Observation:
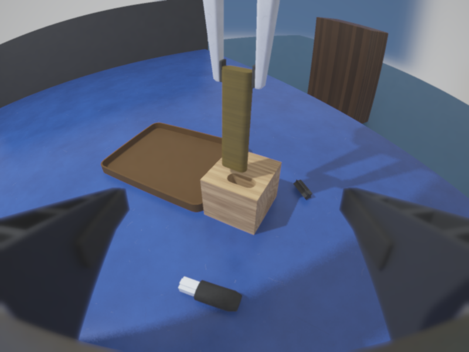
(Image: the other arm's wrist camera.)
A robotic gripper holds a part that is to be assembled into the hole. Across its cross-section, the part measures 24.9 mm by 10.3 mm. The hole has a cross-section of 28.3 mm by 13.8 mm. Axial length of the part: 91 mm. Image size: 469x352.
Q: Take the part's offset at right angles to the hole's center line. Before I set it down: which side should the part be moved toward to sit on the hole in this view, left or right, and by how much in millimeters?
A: Right, 7 millimeters
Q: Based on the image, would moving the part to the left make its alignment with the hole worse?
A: Yes
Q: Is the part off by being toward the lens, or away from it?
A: Away from the lens, 8 mm.
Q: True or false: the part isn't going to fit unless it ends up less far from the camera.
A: True
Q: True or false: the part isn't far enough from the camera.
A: False
